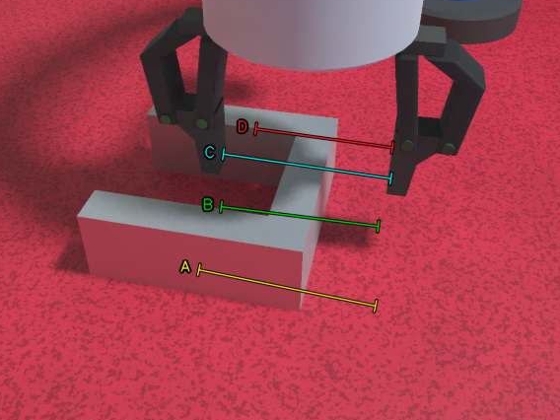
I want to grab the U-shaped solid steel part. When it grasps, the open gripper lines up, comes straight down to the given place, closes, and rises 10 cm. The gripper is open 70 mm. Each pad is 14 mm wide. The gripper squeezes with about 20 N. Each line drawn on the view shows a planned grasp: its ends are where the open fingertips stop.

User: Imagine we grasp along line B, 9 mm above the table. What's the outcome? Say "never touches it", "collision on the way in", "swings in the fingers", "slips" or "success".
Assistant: success
